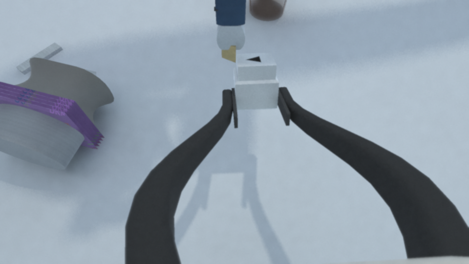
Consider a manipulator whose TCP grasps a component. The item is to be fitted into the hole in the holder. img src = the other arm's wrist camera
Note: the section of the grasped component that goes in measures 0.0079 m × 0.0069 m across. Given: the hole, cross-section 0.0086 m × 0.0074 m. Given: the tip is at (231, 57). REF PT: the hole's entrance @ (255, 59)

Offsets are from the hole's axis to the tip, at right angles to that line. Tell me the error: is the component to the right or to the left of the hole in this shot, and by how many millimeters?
To the left, 12.1 millimeters

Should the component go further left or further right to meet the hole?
right

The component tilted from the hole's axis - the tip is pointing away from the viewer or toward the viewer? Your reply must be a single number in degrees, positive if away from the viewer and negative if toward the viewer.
20

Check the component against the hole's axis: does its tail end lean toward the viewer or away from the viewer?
Toward

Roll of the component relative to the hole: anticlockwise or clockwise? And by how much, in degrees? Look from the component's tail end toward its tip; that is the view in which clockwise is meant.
Unclear from this view: probably between 15° clockwise and 14° anticlockwise. A closer look or another angle would help.

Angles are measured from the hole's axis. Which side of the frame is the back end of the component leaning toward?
Right

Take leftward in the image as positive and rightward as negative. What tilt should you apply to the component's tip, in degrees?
-2°

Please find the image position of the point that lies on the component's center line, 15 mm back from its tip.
(230, 31)

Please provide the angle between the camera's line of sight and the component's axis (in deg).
49

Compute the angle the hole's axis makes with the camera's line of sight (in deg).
69

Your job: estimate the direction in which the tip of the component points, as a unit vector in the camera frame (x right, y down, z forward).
[0.00, 0.56, 0.83]

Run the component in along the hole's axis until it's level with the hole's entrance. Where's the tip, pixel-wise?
(231, 60)

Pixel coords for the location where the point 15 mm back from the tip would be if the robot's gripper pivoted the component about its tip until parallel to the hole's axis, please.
(229, 26)
